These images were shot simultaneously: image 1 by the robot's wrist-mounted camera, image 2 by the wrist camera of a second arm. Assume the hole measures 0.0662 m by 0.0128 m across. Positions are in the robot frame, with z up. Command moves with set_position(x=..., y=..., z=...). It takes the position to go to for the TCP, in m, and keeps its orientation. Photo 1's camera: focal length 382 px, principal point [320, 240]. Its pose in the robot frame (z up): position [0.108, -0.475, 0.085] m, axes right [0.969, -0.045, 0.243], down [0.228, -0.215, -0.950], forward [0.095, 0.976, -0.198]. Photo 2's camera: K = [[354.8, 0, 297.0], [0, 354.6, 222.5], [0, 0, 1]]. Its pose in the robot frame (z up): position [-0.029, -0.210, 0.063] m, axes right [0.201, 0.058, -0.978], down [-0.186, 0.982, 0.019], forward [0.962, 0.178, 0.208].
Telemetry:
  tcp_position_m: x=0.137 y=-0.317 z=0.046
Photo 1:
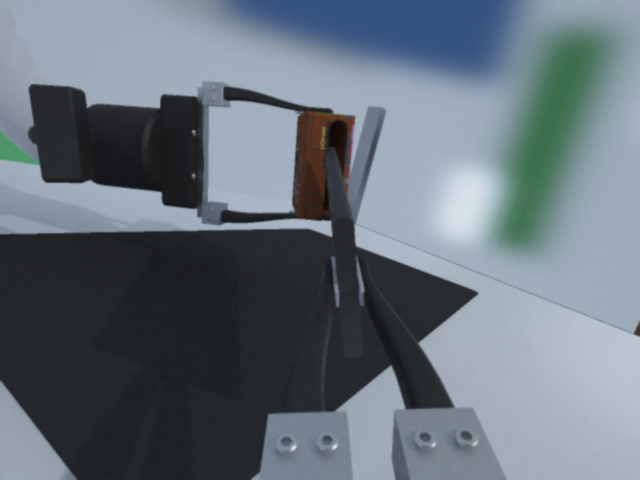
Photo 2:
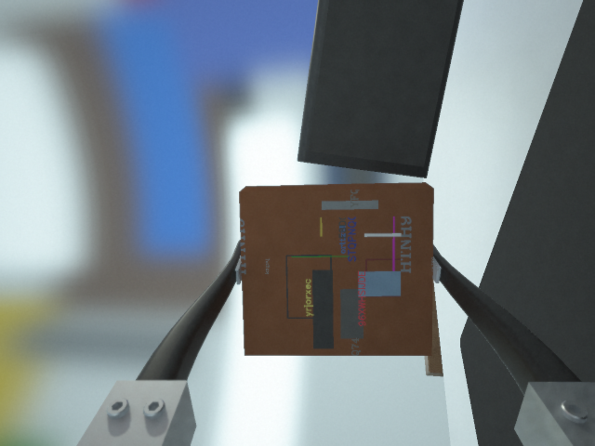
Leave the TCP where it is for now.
set_position(x=0.137, y=-0.317, z=0.046)
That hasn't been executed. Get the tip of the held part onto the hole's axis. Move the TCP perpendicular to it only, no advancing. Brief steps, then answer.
Now at x=0.137 y=-0.317 z=0.046
Move by x=-0.001 y=0.000 z=0.015
x: 0.137 - 0.001 = 0.136
y: -0.317 + 0.000 = -0.317
z: 0.046 + 0.015 = 0.061
=> set_position(x=0.136, y=-0.317, z=0.061)
